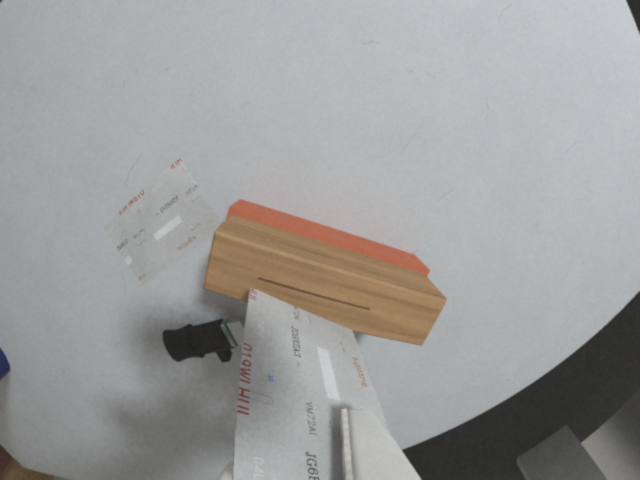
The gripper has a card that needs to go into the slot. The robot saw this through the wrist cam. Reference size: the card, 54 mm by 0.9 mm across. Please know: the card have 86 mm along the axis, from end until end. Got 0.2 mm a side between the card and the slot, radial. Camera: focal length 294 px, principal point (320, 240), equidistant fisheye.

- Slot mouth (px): (315, 295)
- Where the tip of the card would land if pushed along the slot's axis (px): (303, 307)
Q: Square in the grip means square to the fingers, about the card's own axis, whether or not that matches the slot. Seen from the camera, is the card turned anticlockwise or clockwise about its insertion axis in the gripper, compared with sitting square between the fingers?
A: Clockwise
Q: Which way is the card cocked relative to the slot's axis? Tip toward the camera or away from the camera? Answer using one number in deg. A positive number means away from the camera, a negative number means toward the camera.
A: -4
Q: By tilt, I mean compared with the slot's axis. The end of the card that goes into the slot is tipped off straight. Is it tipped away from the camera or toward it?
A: toward
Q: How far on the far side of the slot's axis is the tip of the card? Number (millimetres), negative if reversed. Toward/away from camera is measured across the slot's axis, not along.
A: 6.2
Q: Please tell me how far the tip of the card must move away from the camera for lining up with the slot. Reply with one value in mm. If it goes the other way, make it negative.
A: -6.2
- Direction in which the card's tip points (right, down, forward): [-0.14, -0.36, 0.92]
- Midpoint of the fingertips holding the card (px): (320, 415)
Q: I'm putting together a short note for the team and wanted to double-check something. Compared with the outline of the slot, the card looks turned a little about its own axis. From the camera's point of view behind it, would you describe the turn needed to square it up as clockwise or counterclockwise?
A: Counterclockwise
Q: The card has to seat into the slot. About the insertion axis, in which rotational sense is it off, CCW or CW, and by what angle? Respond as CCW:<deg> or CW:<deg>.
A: CW:12
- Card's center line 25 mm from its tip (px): (310, 347)
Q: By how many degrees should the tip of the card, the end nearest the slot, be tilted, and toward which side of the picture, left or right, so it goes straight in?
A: 5° to the right
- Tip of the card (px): (303, 311)
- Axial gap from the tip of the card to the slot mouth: 3.4 mm
